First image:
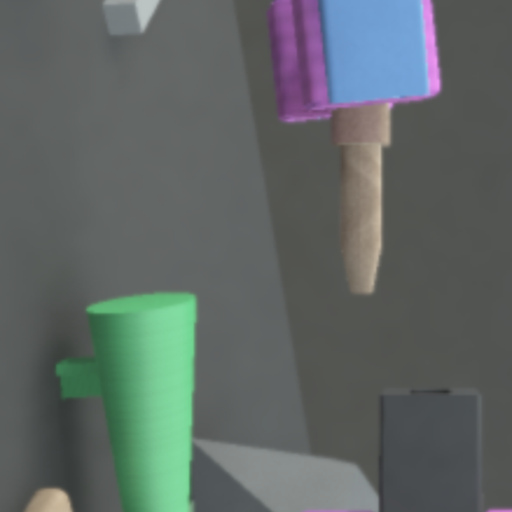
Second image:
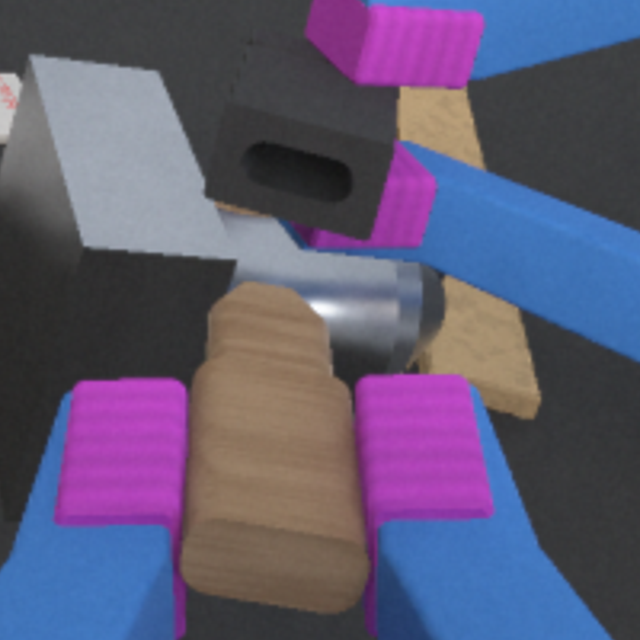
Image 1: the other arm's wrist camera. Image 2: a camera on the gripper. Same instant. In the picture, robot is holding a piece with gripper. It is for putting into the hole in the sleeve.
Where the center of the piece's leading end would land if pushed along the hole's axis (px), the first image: (361, 391)
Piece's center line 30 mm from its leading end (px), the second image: (273, 502)
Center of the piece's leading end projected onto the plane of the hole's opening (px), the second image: (280, 241)
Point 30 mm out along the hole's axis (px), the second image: (262, 323)
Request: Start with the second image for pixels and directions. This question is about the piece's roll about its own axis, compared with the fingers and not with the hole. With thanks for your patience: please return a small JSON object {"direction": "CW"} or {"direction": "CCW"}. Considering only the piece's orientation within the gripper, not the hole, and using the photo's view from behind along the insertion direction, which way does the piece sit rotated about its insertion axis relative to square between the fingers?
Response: {"direction": "CW"}
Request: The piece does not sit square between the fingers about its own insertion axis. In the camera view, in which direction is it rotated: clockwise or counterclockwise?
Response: Clockwise
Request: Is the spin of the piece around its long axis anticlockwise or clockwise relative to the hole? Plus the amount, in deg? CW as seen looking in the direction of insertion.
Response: Anticlockwise, 1 deg
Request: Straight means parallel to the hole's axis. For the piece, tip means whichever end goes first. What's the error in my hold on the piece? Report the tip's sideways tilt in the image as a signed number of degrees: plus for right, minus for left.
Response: -8°
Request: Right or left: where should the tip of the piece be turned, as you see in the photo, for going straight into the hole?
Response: right
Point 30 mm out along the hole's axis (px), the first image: (429, 130)
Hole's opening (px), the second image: (297, 172)
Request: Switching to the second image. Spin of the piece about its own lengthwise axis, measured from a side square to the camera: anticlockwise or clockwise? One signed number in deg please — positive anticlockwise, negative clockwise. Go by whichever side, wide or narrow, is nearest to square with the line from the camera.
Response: -13
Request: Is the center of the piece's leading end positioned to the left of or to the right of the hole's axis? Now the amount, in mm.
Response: Left, 0.2 mm
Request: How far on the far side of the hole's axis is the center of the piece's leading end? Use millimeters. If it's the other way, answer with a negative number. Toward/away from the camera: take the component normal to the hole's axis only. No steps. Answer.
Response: 7.8
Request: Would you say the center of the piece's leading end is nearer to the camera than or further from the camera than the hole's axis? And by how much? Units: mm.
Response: Further, 7.8 mm
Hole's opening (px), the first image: (430, 391)
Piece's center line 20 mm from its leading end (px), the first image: (360, 116)
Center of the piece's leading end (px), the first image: (361, 290)
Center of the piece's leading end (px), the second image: (267, 295)
